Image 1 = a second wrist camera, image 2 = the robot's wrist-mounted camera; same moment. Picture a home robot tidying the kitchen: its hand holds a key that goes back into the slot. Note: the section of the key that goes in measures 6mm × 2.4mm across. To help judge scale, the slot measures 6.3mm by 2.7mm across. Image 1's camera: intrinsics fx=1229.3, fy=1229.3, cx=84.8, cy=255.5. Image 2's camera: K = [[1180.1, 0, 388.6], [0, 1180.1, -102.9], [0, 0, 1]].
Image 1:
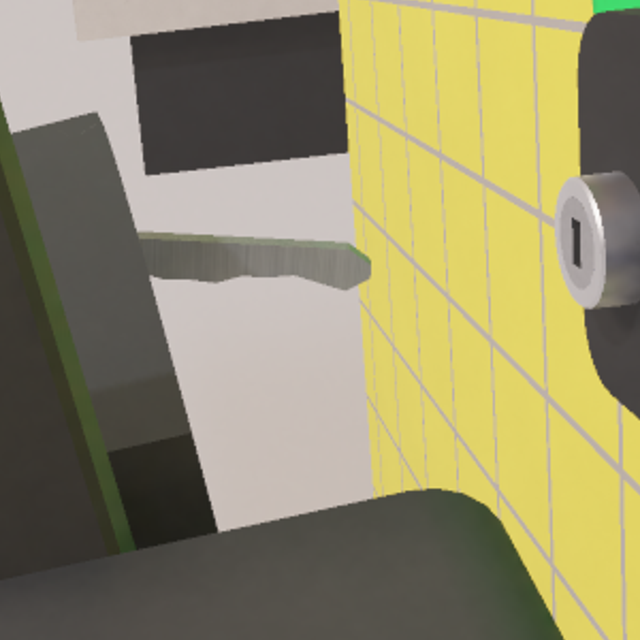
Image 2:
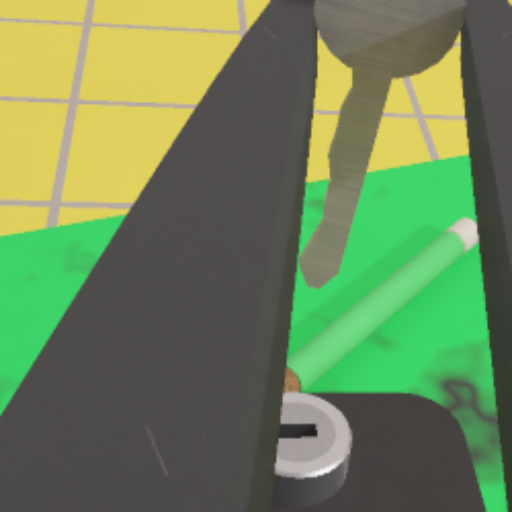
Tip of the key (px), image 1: x=370, y=268
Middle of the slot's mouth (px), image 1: x=576, y=243
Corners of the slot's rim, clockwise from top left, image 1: x=572, y=217, x=580, y=221, x=581, y=269, x=573, y=264
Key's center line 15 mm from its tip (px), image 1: x=254, y=262
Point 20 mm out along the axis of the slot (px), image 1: x=420, y=260
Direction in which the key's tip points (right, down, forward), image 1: [0.99, 0.06, -0.13]
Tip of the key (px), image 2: x=313, y=283
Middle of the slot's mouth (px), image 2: x=296, y=431
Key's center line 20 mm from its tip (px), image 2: x=347, y=156
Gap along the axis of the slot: 26.3 mm
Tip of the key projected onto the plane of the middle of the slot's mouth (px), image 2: x=292, y=428
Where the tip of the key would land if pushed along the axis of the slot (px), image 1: x=575, y=246

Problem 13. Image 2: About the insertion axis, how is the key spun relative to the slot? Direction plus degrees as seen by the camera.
CW 9°

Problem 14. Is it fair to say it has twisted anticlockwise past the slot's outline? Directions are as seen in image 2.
No

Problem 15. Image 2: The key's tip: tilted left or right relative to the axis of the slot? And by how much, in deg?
7 deg left

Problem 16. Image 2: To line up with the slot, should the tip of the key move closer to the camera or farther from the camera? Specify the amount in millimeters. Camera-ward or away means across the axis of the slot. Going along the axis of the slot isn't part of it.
0.4 mm closer

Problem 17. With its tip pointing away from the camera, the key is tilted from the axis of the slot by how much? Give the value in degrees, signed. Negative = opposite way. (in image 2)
-8

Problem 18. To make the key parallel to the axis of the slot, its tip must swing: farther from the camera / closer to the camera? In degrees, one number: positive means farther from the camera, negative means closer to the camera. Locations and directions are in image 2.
8

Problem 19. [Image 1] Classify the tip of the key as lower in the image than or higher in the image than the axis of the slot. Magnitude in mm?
0.4 mm lower

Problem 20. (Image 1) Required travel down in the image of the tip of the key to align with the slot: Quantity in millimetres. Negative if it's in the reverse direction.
-0.4

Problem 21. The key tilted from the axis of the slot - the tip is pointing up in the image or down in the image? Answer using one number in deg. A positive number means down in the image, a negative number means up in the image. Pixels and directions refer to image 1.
10

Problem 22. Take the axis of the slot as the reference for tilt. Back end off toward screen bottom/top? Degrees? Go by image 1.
Toward screen top, 10°
